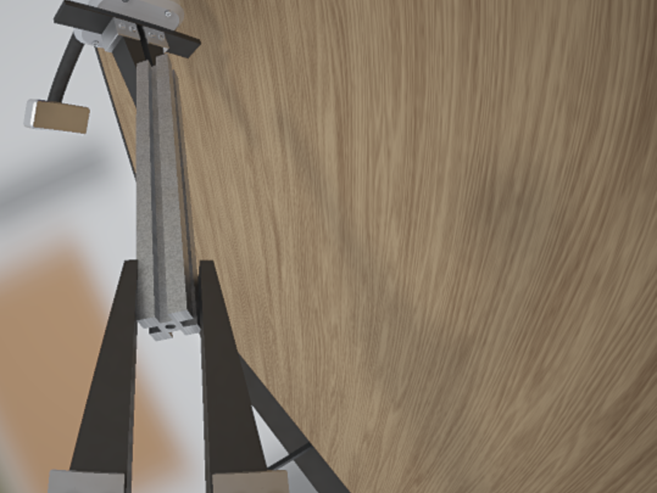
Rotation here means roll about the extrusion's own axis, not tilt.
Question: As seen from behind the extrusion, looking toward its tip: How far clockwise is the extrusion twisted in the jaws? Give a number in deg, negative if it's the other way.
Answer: -20
